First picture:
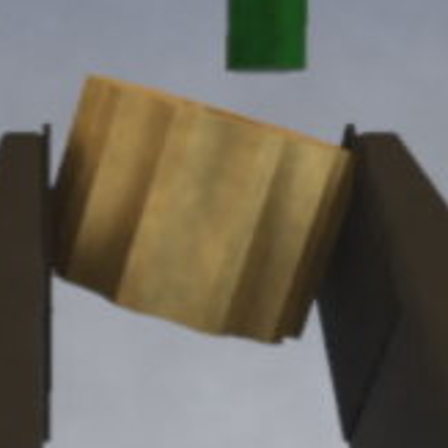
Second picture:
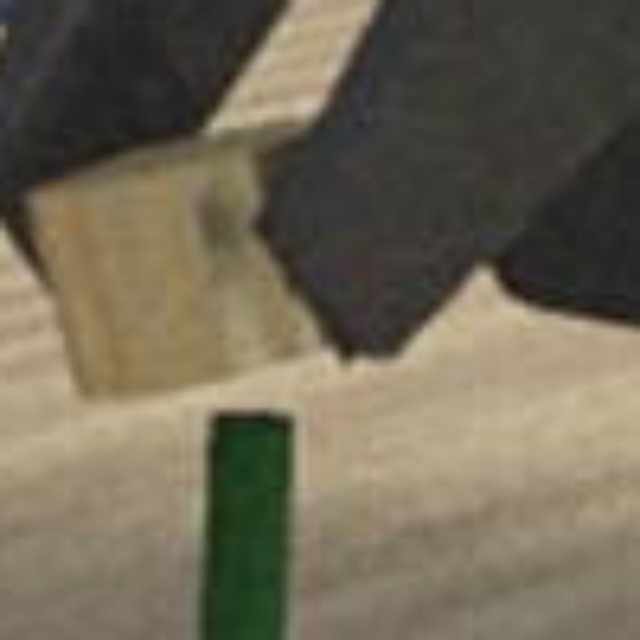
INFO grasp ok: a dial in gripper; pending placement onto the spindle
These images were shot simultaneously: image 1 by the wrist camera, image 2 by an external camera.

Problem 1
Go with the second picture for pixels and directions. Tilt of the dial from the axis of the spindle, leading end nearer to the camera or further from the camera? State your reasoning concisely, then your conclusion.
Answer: If it were straight, the dial would be seen about 77° from end-on
It's seen about 82° from end-on
Its tail end leans 82 - 77 = 5° further from the camera, so its leading end points nearer to the camera
So: nearer

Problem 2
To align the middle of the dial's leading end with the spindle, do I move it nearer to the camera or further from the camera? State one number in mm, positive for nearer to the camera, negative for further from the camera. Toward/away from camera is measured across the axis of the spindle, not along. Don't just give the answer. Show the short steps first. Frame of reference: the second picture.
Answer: The second picture: leading end at (229, 357), spindle at (251, 418)
The first picture: leading end at (223, 114), spindle at (265, 69)
Let g be the gap along the axis, d the offset away from the second picture's camera, and s the offset to the right in the second picture
s ≈ -1.7 mm
In the second picture it looks 4.2 mm out along the axis: 0.97 g + 0.23 d = 4.2
In the first picture it looks -3.1 mm across the axis (right is positive): -0.44 d + 0.9 s = -3.1
Solving: g = 3.5 mm, d = 3.6 mm
So: 3.6

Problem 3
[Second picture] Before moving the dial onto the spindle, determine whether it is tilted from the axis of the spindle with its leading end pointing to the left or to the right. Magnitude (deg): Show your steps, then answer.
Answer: Leading end at (229, 357)
10 mm back along its center line: (192, 219)
If it were straight, that would be at (235, 217)
The difference has a component of 42.6 px to the left
At about 14.42 px/mm, that's 42.6 / 14.42 = 3.0 mm
Its tail end leans asin(3.0 / 10) = 17° that way, so its leading end points to the right
So: 17 deg right
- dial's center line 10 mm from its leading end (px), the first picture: (183, 237)
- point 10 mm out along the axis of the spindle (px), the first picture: (263, 199)
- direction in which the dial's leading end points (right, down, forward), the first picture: [0.28, -0.94, -0.21]
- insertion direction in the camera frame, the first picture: [0.00, -1.00, -0.09]
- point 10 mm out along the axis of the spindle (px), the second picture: (257, 277)
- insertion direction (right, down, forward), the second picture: [-0.05, 0.98, 0.17]
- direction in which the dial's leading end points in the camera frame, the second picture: [0.25, 0.96, 0.11]
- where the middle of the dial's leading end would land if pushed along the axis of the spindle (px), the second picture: (227, 406)
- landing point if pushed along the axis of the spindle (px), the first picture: (224, 68)

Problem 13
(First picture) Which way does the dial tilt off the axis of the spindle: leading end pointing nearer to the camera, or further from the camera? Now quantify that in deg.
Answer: 4 deg nearer

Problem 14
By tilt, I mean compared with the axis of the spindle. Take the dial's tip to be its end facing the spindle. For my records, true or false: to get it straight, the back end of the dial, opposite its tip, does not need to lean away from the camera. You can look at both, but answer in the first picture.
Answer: True
